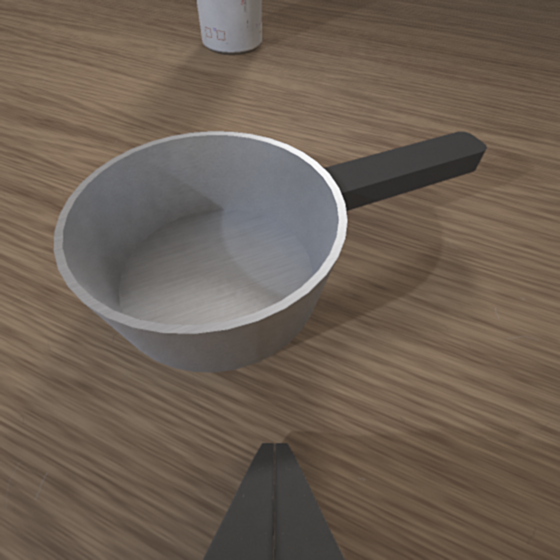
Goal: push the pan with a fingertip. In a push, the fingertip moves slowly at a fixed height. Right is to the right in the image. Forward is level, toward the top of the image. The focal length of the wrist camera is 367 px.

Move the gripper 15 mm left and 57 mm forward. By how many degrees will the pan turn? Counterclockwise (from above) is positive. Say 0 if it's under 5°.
0

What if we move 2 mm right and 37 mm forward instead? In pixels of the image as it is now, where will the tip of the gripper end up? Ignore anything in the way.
[280, 366]

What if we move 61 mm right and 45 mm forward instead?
[401, 351]
